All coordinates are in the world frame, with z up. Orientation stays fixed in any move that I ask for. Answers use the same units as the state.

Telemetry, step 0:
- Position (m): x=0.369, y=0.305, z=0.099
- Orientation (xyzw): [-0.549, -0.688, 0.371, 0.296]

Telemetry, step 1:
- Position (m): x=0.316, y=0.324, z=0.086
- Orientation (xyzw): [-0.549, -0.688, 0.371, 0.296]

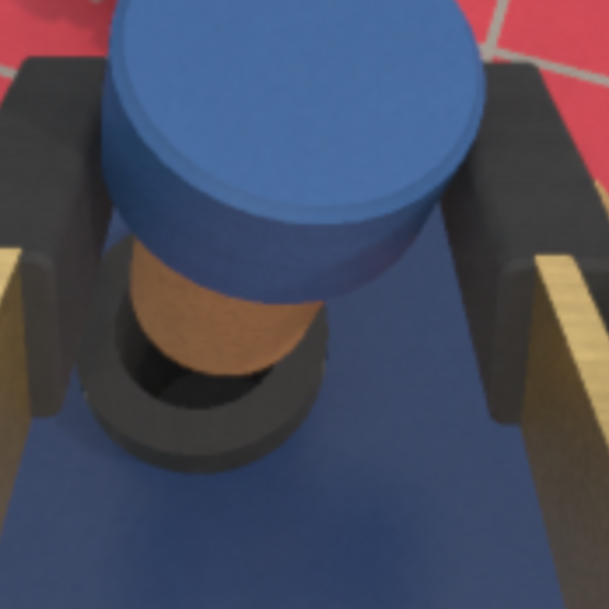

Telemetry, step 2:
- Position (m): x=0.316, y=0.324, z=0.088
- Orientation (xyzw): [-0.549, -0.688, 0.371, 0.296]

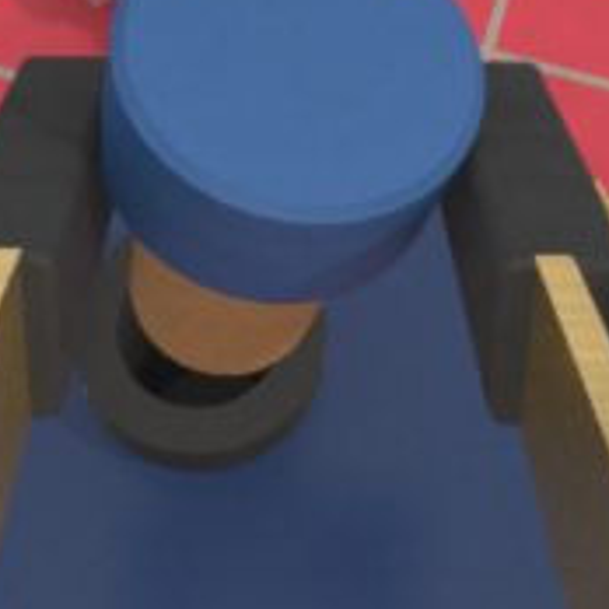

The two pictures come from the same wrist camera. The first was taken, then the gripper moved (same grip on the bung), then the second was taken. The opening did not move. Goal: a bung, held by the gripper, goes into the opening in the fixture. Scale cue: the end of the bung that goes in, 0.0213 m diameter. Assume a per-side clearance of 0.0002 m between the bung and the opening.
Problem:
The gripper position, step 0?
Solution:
x=0.369, y=0.305, z=0.099
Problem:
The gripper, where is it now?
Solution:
x=0.316, y=0.324, z=0.088
